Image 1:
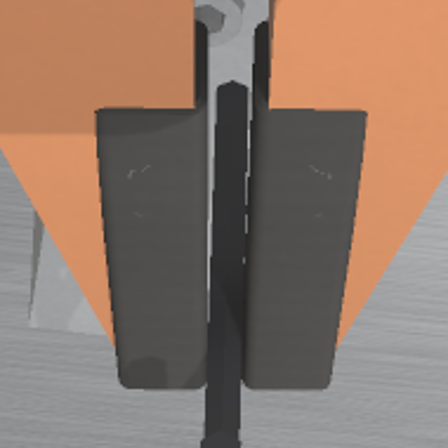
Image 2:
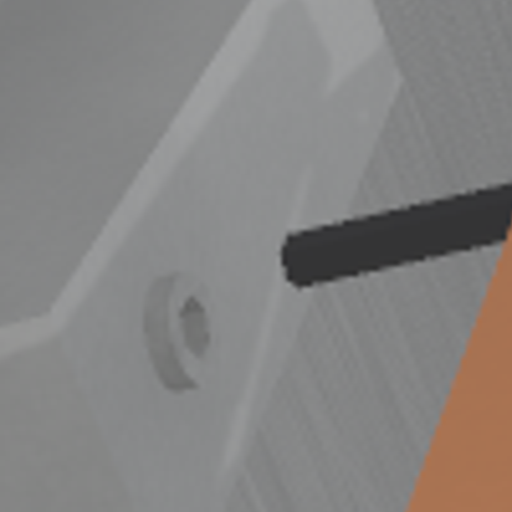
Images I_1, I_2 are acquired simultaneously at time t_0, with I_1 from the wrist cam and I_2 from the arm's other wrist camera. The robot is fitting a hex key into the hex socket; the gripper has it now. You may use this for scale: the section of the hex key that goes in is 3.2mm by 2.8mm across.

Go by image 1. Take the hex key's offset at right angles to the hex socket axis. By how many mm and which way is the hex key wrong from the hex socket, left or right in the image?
2.5 mm right
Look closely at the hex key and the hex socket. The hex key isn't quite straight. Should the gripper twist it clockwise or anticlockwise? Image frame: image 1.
clockwise
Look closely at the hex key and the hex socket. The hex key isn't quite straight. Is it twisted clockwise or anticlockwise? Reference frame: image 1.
anticlockwise
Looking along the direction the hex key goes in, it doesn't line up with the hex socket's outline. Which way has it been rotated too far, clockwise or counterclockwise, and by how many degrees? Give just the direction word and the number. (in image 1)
counterclockwise 11
